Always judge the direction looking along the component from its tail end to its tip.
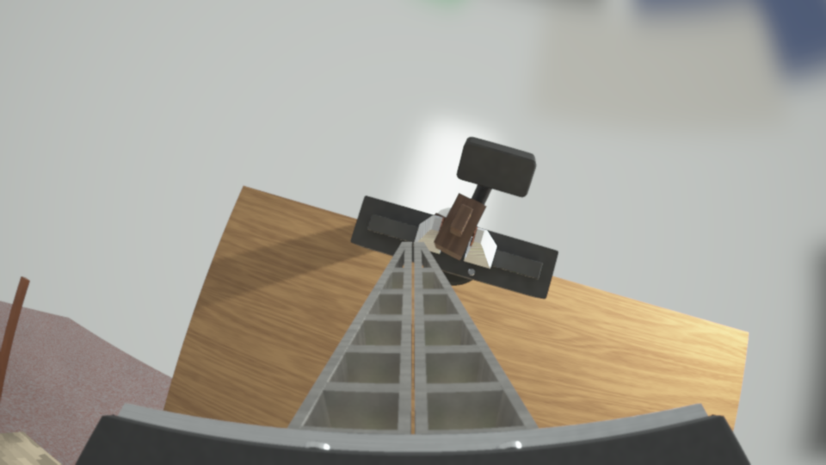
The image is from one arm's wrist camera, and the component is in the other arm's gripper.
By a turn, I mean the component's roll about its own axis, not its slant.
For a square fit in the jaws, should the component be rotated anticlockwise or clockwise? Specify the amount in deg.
10.5 degrees clockwise
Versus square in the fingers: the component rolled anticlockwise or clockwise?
Anticlockwise
